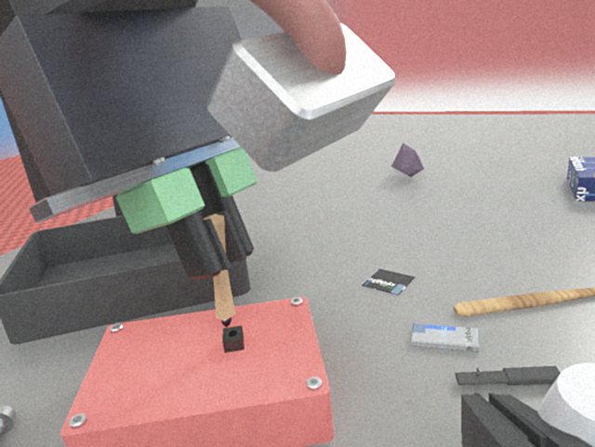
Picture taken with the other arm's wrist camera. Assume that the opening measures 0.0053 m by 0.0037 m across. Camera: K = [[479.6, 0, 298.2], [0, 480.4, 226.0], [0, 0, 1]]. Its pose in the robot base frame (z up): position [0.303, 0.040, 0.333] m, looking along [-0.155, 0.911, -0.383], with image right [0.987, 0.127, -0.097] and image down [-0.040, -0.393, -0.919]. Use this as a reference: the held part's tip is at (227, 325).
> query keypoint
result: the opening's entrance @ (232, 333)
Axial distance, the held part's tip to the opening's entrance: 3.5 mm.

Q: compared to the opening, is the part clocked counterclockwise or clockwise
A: clockwise

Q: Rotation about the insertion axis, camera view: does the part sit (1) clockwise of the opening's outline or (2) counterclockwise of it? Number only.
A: 1

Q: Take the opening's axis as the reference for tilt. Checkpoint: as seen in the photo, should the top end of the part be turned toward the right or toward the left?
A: left

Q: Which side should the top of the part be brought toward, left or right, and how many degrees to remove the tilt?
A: Left, 3°

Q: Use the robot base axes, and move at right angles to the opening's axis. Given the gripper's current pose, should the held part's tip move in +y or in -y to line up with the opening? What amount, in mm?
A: 0.8 mm -y

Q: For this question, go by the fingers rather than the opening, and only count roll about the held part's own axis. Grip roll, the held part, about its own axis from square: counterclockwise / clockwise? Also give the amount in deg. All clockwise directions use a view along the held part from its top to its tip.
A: Can't tell exactly from this view: probably between 12° clockwise and 24° counterclockwise. A closer look or another angle would help.

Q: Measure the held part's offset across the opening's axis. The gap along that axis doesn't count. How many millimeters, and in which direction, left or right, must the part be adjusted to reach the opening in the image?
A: 1.6 mm, right

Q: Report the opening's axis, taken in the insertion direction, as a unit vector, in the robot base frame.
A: [0.00, 0.00, -1.00]

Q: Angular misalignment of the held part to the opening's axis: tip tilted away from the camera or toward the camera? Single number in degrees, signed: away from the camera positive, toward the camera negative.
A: -2

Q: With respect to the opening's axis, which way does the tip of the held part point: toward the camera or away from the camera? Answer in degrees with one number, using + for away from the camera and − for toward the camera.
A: -2

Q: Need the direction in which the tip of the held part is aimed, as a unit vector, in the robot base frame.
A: [-0.03, -0.05, -1.00]

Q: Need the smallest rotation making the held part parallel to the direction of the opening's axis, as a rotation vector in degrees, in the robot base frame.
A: [3, -2, 0]
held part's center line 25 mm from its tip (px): (220, 273)
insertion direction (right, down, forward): [0.10, 0.92, 0.38]
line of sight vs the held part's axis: 60°
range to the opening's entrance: 21.8 cm
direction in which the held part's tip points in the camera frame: [0.06, 0.94, 0.34]
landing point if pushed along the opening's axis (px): (228, 332)
